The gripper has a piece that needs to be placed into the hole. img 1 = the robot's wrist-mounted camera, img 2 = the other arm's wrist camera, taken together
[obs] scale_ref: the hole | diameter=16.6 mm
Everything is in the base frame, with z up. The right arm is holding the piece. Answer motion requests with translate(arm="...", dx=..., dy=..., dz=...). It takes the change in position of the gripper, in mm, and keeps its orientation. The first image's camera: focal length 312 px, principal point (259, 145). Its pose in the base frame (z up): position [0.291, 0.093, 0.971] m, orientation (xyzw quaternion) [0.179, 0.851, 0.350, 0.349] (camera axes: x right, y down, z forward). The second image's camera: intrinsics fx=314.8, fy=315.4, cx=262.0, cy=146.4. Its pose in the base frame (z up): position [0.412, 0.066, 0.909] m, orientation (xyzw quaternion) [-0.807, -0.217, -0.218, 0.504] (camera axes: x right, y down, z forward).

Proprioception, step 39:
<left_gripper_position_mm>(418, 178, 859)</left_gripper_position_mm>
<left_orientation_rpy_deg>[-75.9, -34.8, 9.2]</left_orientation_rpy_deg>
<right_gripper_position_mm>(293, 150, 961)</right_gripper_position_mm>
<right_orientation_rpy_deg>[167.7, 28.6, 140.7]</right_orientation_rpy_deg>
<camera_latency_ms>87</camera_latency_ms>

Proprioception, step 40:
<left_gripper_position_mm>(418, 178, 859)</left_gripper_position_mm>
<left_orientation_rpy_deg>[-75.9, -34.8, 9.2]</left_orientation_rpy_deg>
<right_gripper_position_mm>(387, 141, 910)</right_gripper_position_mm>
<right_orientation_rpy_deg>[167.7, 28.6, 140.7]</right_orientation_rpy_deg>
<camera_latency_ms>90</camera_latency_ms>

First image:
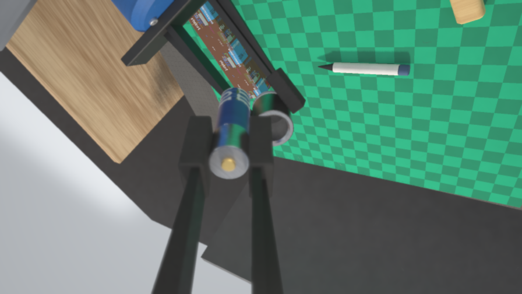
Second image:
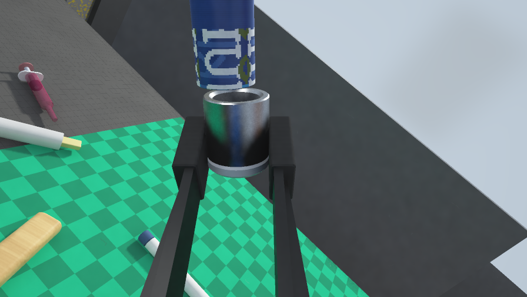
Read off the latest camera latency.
90 ms

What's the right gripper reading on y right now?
141 mm

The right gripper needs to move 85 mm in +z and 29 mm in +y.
translate(arm="right", dx=0, dy=29, dz=85)
